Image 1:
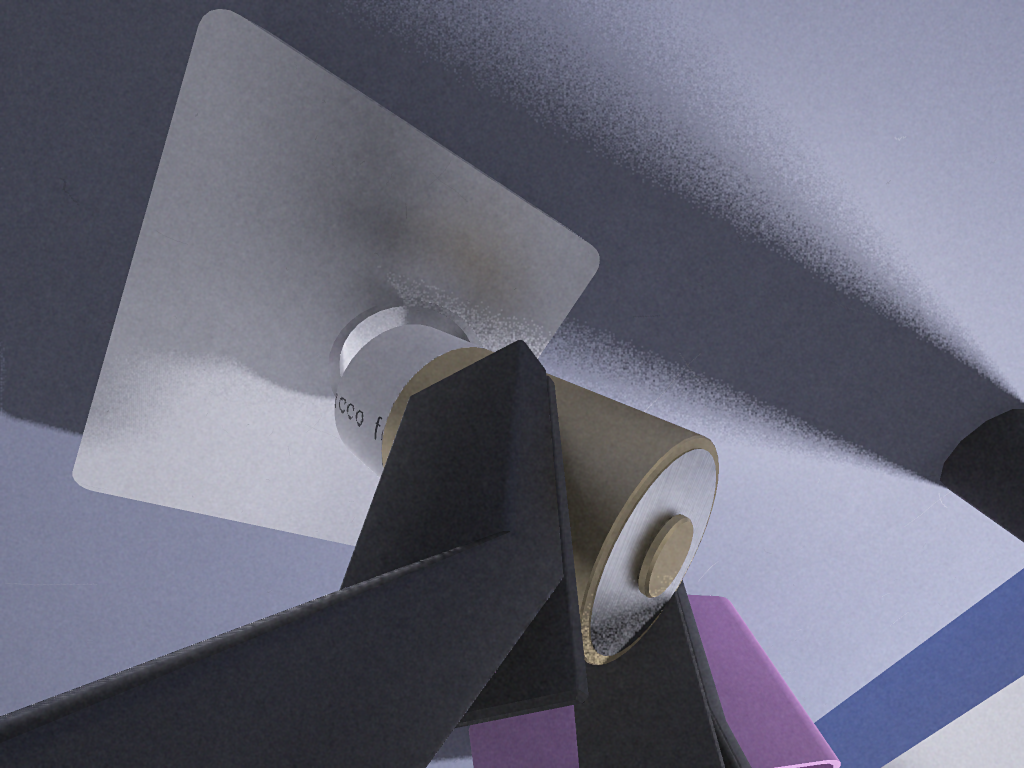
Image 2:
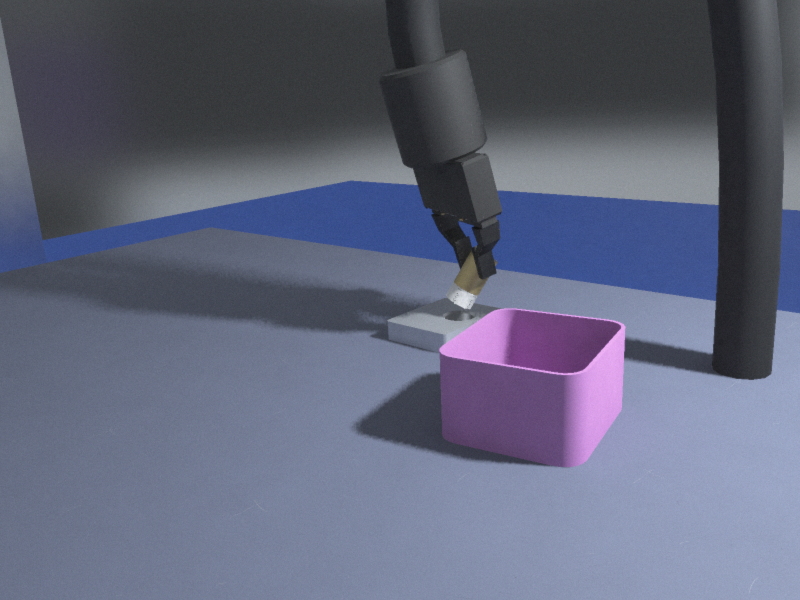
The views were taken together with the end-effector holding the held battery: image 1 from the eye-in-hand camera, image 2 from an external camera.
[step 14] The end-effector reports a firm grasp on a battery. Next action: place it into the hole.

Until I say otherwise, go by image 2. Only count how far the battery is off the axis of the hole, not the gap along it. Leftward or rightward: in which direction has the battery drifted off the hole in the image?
Leftward
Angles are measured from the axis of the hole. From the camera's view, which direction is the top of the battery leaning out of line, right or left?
Right
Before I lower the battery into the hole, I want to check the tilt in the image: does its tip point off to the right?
No
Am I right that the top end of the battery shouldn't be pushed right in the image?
Yes
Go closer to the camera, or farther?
Closer.
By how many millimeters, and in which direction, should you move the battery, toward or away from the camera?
2.5 mm toward the camera
